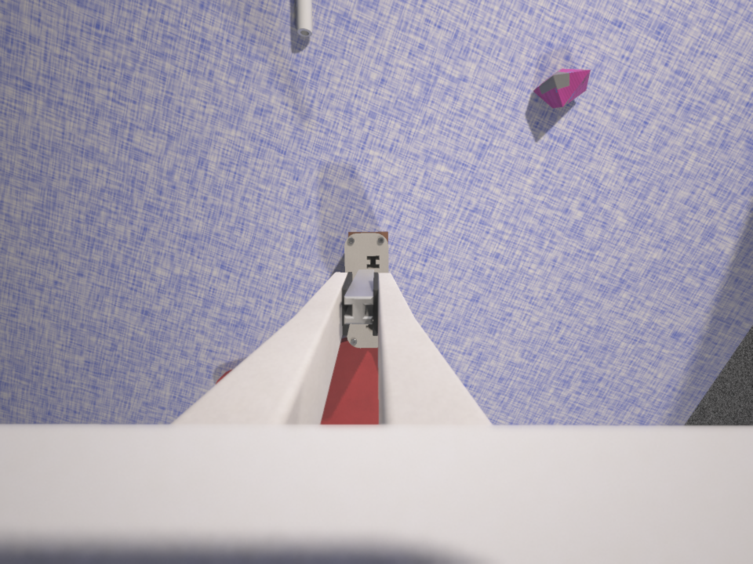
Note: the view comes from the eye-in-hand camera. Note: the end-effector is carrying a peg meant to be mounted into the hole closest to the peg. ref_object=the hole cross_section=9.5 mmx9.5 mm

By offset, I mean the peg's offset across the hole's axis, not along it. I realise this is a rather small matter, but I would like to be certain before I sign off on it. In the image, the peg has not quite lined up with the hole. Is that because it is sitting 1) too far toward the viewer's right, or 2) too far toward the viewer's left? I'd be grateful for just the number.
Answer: 2
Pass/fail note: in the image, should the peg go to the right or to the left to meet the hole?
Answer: To the right
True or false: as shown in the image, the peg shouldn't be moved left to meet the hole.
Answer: True
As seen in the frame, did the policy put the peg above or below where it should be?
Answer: Below
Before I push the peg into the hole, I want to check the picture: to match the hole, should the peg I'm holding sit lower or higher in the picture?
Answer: higher
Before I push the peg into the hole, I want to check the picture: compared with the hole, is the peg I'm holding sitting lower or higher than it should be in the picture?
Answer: lower
